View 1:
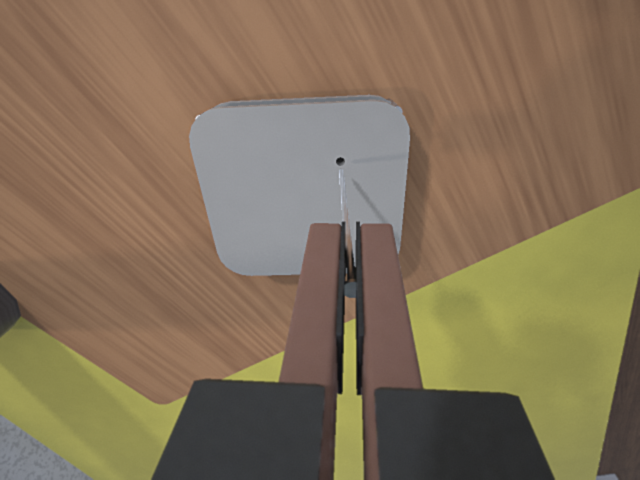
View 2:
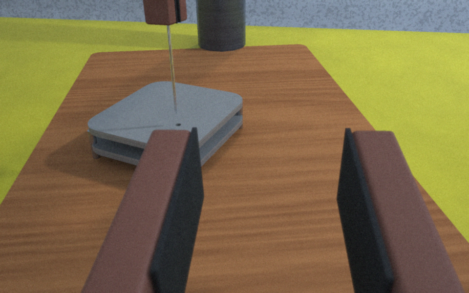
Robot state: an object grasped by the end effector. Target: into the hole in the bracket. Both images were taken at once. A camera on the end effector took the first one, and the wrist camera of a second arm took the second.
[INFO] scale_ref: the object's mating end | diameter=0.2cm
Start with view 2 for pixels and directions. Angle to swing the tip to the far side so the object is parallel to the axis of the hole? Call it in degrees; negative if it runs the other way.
0

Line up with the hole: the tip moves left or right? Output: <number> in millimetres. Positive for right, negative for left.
+1

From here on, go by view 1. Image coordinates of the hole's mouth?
[340, 161]

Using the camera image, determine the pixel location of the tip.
[340, 168]

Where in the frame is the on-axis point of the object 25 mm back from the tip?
[343, 192]

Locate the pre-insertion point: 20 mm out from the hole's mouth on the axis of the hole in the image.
[341, 177]

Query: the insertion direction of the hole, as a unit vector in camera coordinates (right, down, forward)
[0.02, -0.51, 0.86]

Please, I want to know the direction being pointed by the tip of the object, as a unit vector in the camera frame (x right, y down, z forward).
[0.01, -0.51, 0.86]

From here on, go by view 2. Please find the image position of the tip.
[176, 114]

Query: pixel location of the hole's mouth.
[178, 124]

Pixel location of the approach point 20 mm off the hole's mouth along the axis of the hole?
[175, 97]

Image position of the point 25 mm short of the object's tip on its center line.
[173, 79]

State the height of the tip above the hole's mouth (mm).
8

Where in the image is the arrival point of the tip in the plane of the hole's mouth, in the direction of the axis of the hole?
[177, 124]

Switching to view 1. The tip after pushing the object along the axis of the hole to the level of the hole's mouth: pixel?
[340, 163]
